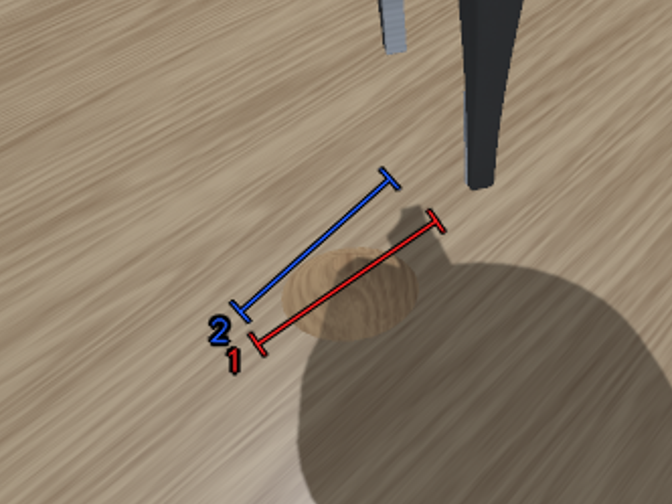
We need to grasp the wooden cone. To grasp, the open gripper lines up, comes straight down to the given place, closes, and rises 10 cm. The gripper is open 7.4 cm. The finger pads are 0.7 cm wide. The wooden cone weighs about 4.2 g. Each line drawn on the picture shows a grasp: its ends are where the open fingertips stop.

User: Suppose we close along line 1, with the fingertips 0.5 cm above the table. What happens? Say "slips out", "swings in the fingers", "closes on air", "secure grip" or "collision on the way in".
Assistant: slips out
